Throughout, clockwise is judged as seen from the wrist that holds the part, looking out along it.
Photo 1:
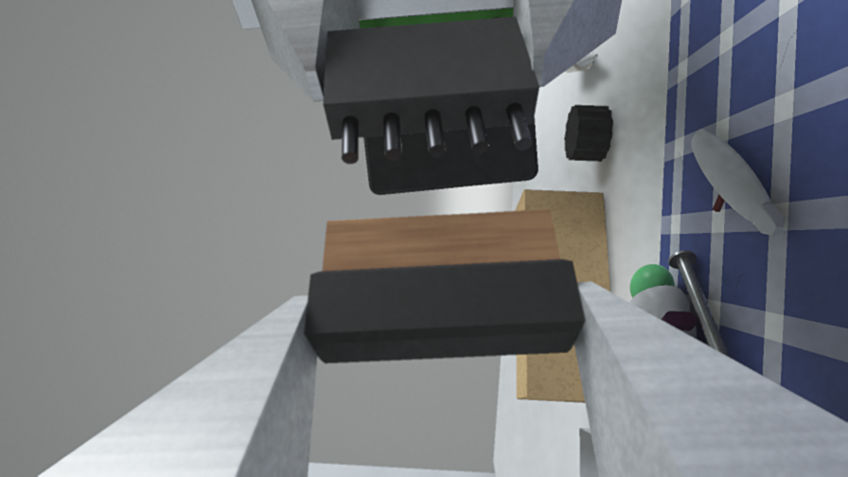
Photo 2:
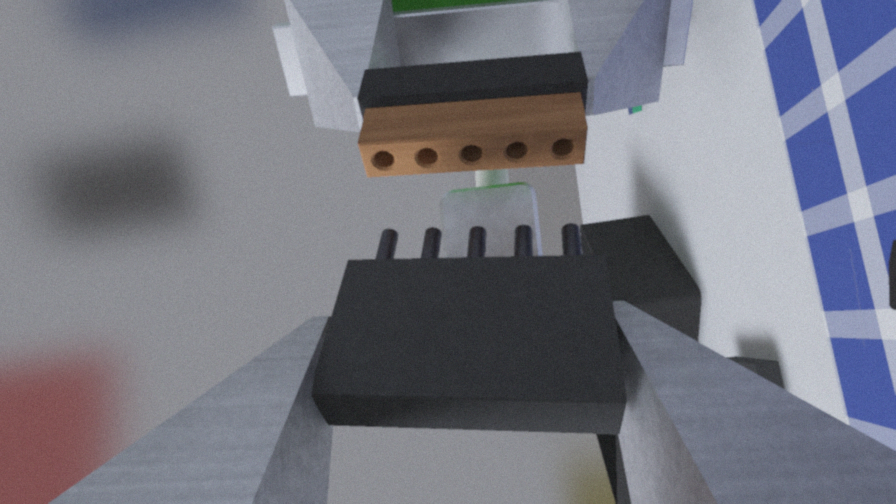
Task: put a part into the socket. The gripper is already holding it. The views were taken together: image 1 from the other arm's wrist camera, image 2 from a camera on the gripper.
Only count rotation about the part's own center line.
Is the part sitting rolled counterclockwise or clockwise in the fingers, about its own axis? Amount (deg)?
4° counterclockwise
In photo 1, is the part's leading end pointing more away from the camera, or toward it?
Toward
